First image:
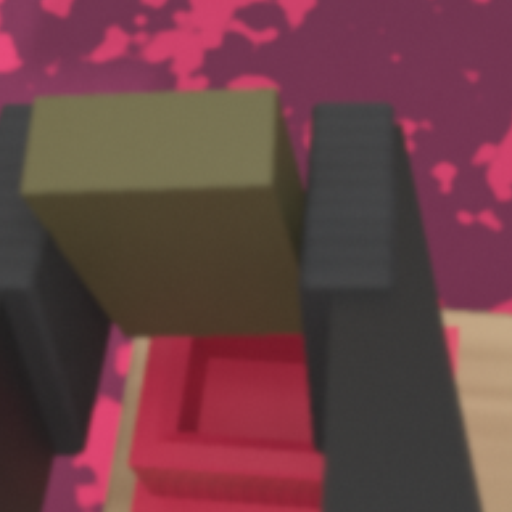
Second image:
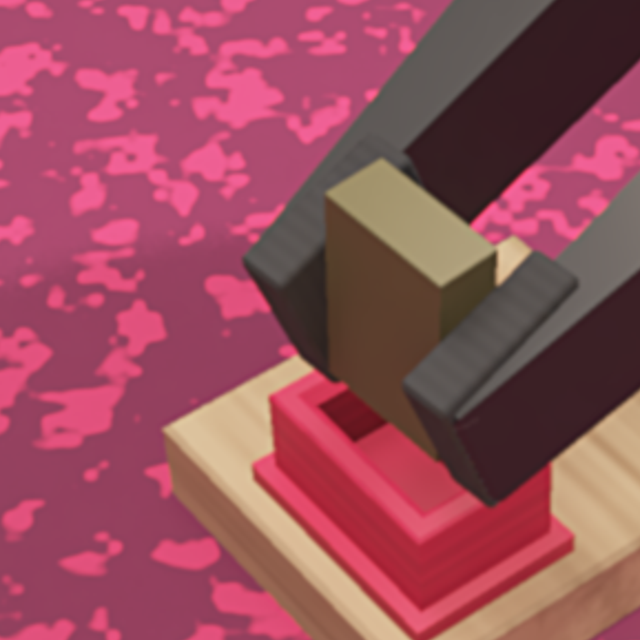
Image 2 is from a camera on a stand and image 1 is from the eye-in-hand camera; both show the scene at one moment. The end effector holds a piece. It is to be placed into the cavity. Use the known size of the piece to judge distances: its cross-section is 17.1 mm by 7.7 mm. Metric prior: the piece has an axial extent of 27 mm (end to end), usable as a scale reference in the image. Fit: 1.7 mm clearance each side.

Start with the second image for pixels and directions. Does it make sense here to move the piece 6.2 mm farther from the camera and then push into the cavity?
Not yet. Tilt the piece's upper end 2° farther from the camera, pivoting on its tip. Turn it 5° clockwise, as seen from its upper end. Then make that move, and slide it straight in.
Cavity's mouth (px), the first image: [289, 378]
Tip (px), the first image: [224, 295]
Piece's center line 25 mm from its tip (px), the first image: [156, 153]
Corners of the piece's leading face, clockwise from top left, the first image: [133, 258], [322, 253], [320, 334], [125, 338]
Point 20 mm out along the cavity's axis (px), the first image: [266, 296]
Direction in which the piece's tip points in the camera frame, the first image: [0.07, 0.42, 0.90]
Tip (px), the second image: [409, 399]
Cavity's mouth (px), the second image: [408, 426]
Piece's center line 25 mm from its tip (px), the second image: [410, 234]
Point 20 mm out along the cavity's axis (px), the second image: [403, 298]
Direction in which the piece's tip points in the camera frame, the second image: [-0.03, 0.63, 0.78]
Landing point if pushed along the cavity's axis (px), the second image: [411, 467]
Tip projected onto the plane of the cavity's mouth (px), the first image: [240, 340]
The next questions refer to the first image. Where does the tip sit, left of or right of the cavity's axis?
Left
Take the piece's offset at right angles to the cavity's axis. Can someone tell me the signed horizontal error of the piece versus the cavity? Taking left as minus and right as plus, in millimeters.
-3.3 mm
